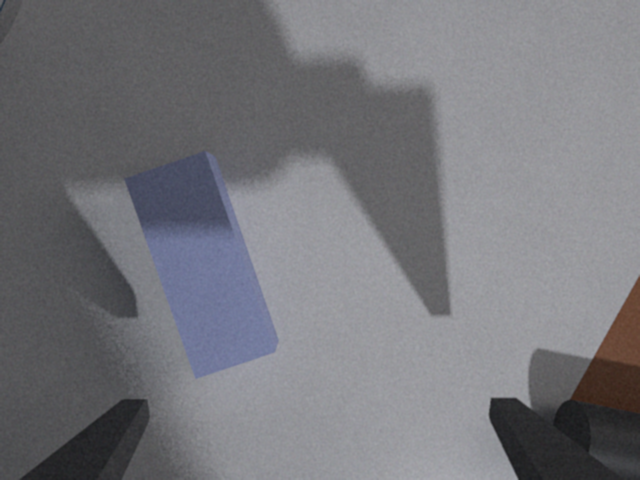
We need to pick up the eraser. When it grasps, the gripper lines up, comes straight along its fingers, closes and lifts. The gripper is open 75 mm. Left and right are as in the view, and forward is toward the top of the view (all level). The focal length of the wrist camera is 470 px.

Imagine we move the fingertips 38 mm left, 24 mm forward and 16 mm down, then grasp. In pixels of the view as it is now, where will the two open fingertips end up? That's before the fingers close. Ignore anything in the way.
(18, 289) and (317, 288)

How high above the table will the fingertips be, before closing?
3 mm

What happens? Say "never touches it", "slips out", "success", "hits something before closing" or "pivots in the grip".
success

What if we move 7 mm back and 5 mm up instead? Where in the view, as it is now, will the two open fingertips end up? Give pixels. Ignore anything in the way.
(139, 452) and (498, 450)
